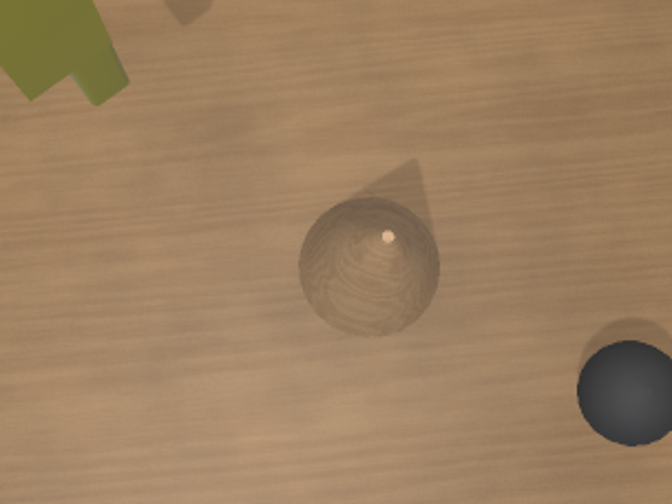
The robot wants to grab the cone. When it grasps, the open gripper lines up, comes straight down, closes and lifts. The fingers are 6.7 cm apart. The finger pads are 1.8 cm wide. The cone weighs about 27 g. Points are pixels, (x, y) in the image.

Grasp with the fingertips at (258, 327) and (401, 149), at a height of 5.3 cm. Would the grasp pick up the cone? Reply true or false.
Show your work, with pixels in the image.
Way in: clear.
The fingers overlap it by 1.1 cm from their tips.
They only catch its edge, so the first finger pushes it aside.
Answer: false
